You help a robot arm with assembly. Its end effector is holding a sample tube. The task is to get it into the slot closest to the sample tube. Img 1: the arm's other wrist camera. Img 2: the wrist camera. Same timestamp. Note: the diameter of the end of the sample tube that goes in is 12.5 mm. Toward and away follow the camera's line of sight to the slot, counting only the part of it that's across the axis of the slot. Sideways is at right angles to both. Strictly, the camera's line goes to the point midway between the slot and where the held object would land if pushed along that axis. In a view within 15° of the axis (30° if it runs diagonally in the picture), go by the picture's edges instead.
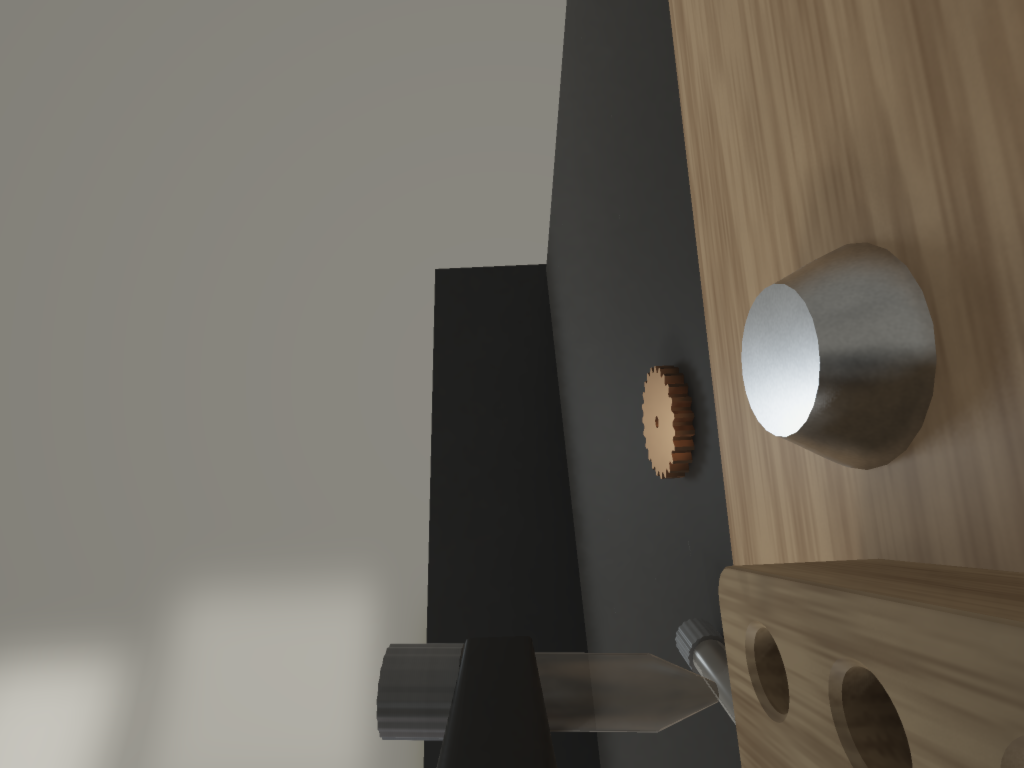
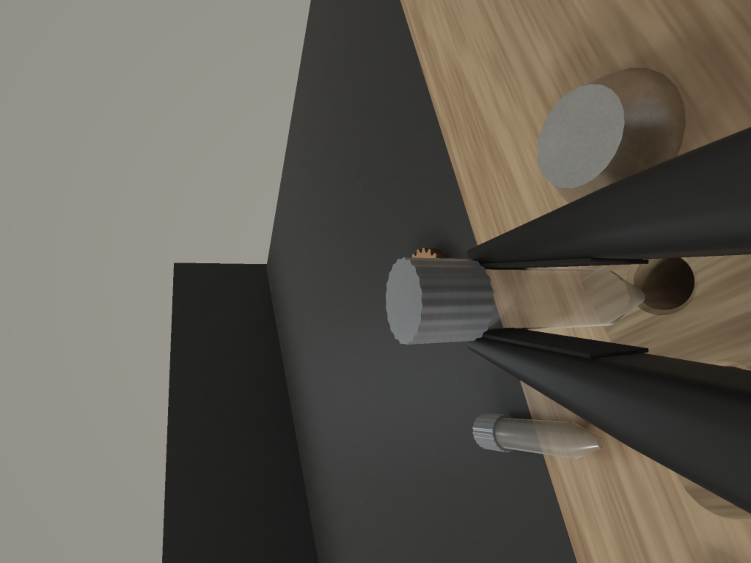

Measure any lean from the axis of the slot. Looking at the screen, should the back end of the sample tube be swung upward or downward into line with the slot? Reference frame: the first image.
downward
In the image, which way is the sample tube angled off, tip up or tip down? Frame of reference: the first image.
Tip down
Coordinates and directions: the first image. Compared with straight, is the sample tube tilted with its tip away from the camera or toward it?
It's tilted with its tip toward the camera.
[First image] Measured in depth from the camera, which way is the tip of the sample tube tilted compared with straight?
Toward the camera
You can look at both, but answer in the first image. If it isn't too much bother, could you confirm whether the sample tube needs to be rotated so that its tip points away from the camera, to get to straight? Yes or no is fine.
Yes
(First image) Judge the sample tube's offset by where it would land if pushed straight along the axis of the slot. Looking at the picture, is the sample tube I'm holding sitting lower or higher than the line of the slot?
lower
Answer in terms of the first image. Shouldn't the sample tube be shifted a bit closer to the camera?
Yes
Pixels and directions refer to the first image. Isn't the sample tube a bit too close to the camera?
No
